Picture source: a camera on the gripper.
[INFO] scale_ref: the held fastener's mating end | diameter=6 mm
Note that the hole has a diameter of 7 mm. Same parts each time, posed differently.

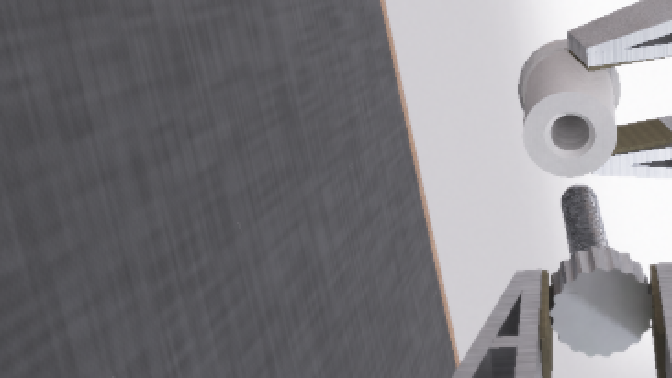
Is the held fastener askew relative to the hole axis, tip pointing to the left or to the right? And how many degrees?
5° left
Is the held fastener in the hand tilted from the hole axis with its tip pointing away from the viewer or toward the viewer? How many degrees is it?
1° toward
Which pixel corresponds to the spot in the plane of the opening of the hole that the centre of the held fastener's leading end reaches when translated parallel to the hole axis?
(577, 137)

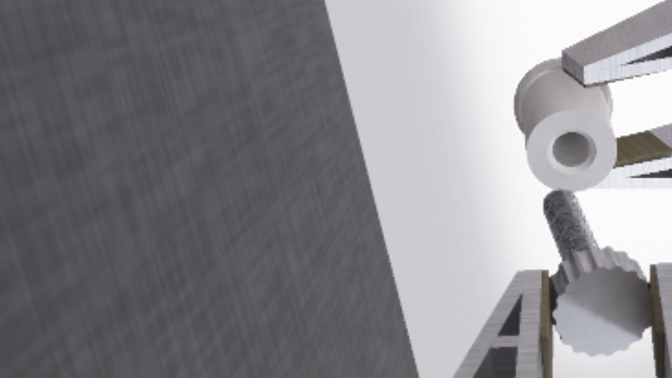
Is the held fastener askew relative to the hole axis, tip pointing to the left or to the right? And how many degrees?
7° left
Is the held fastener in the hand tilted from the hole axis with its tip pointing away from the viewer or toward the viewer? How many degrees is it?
1° toward
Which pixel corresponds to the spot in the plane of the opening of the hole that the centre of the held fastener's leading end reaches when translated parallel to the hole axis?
(548, 128)

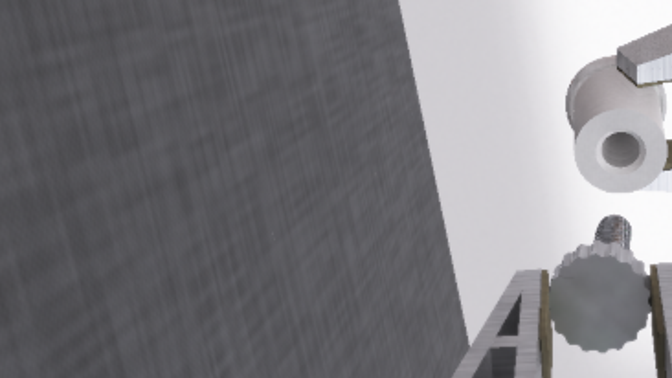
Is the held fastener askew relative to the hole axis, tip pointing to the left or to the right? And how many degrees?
5° right
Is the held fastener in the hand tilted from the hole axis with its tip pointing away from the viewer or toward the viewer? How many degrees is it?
11° away
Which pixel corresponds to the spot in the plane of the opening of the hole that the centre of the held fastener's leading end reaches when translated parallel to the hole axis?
(609, 165)

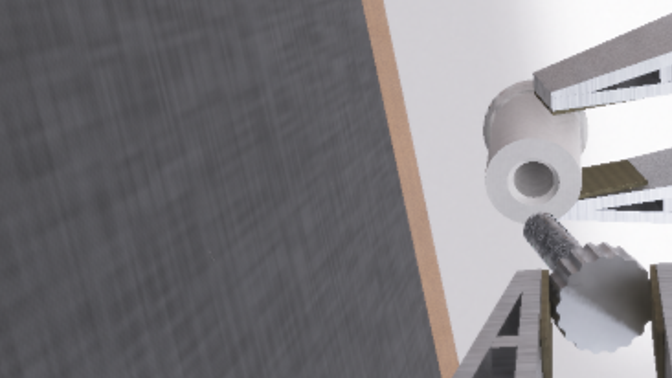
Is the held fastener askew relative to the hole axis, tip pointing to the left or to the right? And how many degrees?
16° left
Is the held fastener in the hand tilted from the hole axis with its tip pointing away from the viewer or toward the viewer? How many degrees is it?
10° away
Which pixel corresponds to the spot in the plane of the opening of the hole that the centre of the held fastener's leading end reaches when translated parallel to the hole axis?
(542, 180)

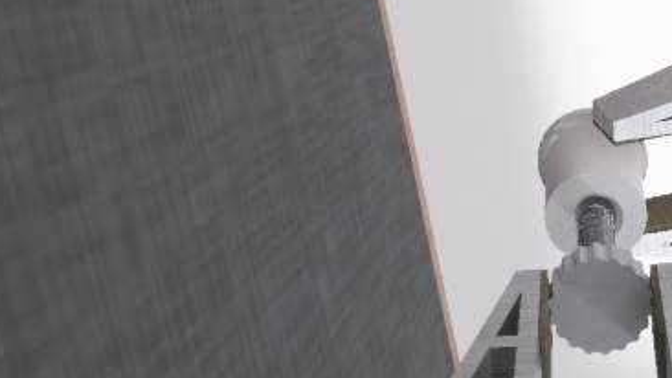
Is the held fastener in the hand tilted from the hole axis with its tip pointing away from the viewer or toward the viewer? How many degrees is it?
7° away
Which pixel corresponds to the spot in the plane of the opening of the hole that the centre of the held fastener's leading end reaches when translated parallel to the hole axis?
(595, 216)

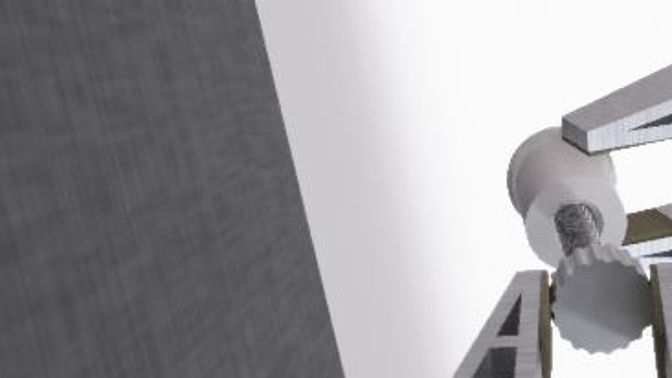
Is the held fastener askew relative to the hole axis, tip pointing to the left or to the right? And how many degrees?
1° left
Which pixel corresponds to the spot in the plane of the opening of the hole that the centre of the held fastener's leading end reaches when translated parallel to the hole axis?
(570, 213)

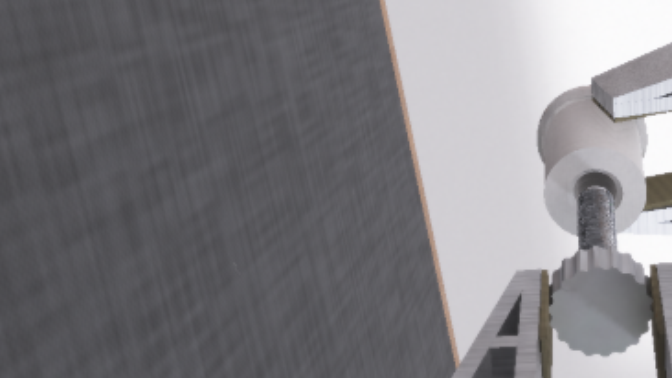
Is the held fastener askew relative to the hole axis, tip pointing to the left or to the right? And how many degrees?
0°
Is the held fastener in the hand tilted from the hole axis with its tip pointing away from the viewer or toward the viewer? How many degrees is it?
0°
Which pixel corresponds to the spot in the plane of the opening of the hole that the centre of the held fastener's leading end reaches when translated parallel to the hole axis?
(595, 193)

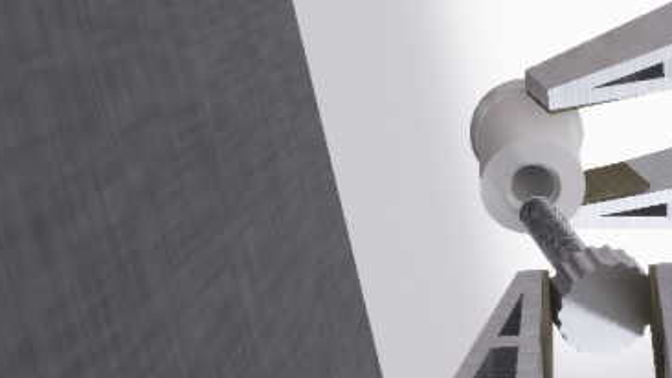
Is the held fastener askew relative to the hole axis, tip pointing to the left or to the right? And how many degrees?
14° left
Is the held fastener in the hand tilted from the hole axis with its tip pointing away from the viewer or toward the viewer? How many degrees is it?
0°
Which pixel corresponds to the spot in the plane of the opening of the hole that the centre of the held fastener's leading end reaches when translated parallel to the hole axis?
(536, 209)
